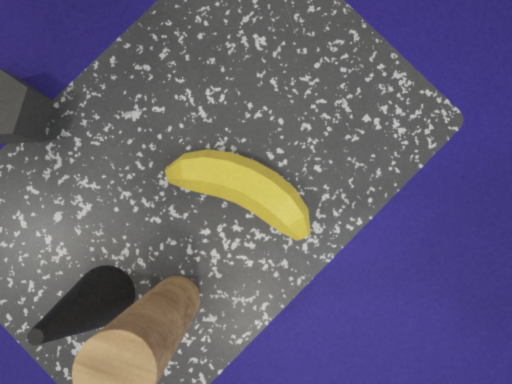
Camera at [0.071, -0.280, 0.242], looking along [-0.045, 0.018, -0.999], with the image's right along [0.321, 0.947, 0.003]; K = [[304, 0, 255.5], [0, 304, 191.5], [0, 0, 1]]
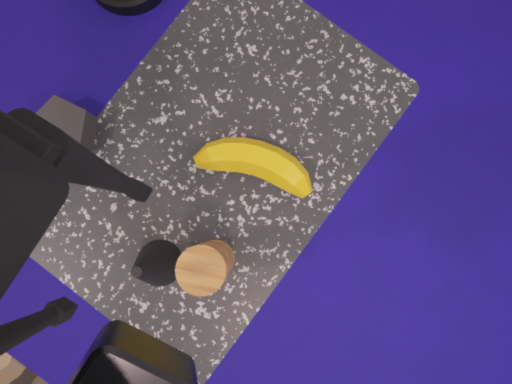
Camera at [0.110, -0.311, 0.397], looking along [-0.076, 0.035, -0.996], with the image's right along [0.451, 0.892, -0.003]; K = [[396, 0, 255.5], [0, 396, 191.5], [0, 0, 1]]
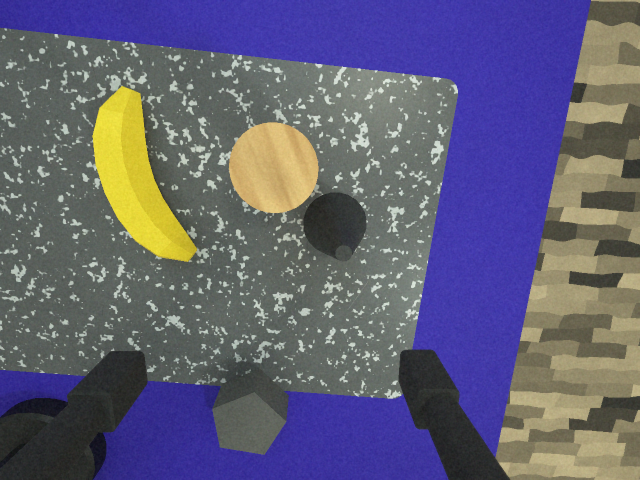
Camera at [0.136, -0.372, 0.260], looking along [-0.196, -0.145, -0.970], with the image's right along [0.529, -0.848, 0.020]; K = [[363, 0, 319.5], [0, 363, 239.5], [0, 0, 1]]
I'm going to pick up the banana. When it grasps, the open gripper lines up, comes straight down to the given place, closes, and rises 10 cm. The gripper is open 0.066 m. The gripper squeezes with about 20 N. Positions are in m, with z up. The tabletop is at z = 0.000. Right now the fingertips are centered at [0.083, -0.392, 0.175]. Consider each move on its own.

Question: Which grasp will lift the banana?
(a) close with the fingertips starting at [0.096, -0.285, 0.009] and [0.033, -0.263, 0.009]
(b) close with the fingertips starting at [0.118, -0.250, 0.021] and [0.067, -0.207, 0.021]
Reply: (a)
